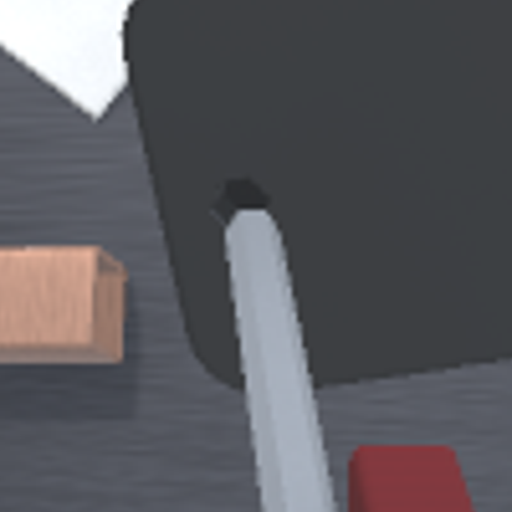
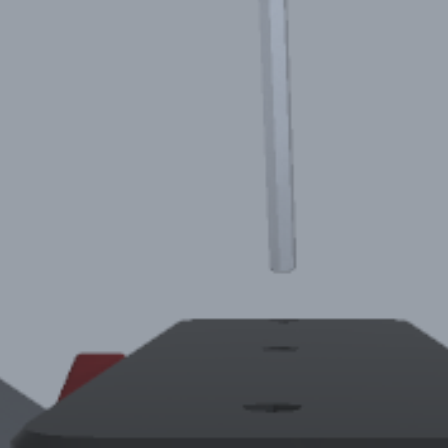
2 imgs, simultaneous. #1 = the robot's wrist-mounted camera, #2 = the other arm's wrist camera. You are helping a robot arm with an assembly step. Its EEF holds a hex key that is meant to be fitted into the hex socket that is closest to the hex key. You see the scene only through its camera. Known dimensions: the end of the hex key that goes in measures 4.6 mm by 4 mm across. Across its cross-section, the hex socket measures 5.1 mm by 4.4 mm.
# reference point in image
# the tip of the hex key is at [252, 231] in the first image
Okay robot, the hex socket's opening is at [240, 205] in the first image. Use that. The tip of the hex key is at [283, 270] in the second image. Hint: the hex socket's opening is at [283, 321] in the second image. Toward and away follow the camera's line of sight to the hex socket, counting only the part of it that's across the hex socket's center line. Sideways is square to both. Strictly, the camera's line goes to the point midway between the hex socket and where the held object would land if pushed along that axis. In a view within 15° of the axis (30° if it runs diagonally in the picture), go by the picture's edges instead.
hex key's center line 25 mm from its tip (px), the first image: [269, 331]
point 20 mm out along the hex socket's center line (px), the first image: [208, 278]
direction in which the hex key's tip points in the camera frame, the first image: [-0.02, -0.37, 0.93]
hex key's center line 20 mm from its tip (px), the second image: [278, 148]
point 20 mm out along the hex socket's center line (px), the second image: [283, 201]
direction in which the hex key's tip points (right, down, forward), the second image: [0.04, 0.96, 0.26]
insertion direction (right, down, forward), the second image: [0.00, 1.00, 0.09]
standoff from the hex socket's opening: 8.6 mm
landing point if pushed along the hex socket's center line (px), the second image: [283, 321]
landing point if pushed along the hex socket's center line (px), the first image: [264, 201]

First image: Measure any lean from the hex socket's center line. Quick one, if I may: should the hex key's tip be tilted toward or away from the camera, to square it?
Toward

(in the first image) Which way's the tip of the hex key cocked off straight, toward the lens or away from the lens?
Away

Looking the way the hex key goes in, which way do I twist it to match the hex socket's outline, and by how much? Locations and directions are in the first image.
Counterclockwise, 13°

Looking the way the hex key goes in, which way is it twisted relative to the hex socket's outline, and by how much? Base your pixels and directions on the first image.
Clockwise, 13°

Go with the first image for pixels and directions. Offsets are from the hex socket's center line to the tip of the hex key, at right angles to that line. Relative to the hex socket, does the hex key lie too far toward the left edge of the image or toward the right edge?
It lies too far toward the right edge.

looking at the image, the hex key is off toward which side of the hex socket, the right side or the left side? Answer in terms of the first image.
the right side

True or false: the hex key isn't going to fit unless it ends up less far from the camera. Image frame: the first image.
False

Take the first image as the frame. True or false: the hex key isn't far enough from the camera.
True

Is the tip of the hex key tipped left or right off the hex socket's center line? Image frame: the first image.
left
